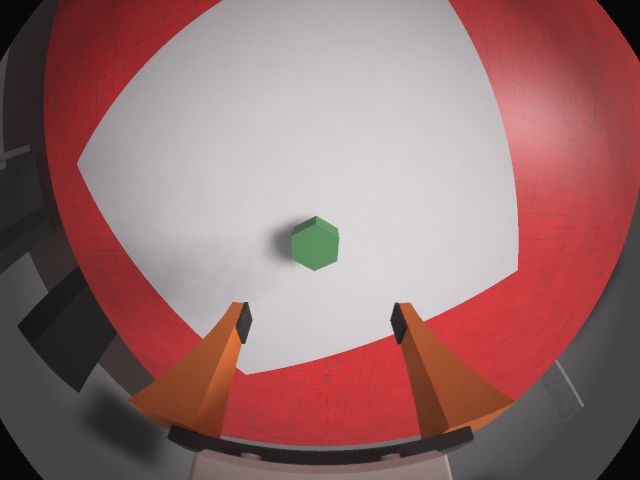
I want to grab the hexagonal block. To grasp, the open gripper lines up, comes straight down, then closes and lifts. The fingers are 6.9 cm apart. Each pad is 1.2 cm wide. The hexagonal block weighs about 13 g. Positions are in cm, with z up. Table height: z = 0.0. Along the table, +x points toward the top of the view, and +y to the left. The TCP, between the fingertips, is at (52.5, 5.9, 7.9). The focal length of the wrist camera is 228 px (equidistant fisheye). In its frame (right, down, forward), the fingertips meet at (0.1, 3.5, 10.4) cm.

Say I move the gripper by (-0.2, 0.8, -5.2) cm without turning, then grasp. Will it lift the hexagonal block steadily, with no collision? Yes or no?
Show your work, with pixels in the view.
Open fingertips: (259, 259) and (360, 260)
Their height above the table: 2.7 cm
Way in: clear.
Between the pads: nothing. They close 1.1 cm short of it.
Answer: No

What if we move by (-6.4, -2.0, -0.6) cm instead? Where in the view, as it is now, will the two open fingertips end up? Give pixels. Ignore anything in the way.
(299, 370) and (398, 366)

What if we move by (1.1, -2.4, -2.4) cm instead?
(301, 266) and (423, 264)

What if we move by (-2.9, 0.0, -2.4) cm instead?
(267, 317) and (374, 317)

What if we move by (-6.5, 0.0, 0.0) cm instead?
(270, 376) and (371, 376)

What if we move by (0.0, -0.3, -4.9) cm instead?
(274, 259) and (378, 259)

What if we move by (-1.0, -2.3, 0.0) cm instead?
(297, 326) and (427, 321)

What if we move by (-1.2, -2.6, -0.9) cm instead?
(306, 318) and (427, 313)

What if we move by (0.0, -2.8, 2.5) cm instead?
(305, 356) and (461, 342)
